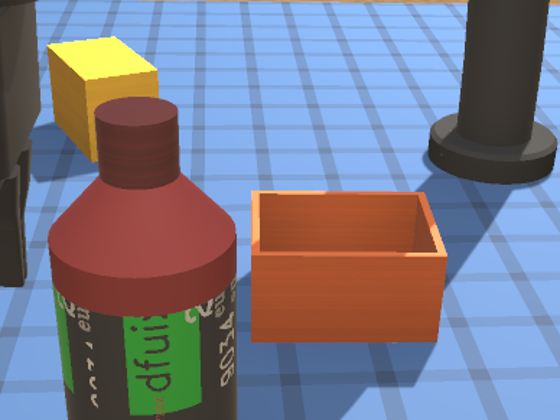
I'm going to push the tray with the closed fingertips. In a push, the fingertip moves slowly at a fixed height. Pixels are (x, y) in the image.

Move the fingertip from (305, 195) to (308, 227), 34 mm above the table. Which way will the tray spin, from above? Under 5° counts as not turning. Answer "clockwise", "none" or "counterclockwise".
counterclockwise
